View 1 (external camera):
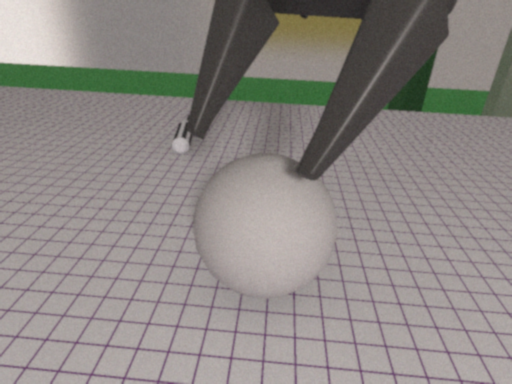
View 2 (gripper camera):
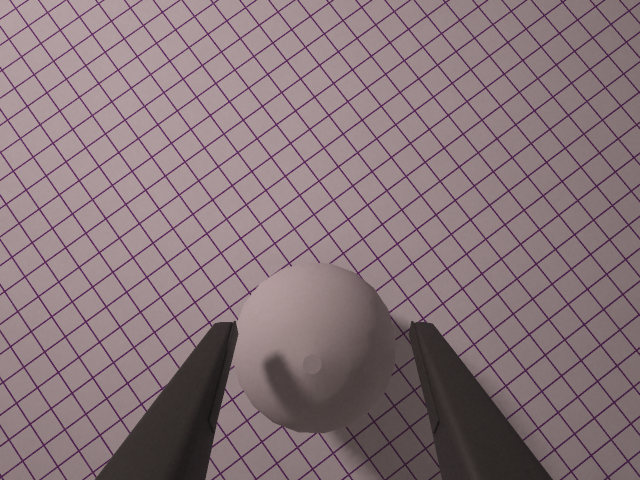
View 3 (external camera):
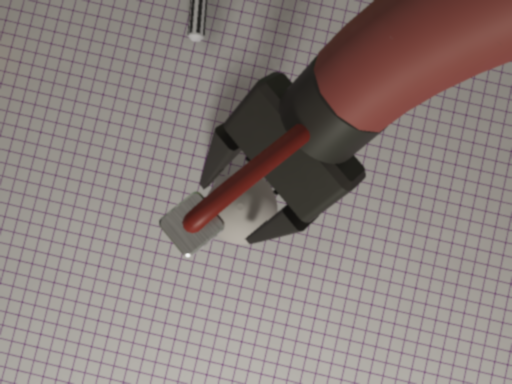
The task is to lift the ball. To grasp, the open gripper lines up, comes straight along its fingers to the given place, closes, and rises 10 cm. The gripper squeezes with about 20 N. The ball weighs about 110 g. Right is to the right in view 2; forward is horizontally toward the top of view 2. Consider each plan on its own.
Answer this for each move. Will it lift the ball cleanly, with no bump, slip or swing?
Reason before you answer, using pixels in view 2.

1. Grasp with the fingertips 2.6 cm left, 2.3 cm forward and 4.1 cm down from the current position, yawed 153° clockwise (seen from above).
Open fingertips: [209, 290] and [322, 231]
Their height above the table: 3.6 cm
Way in: clear.
Between the pads: nothing. They close 0.7 cm to the side of it.
Answer: No.

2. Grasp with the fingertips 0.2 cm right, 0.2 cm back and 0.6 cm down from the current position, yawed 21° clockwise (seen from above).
Open fingertips: [253, 300] and [407, 362]
Their height above the table: 7.1 cm
Way in: clear.
The fingers overlap it by 0.1 cm from their tips.
They meet a corner or a slope.
That's too steep for friction to hold.
Answer: No.
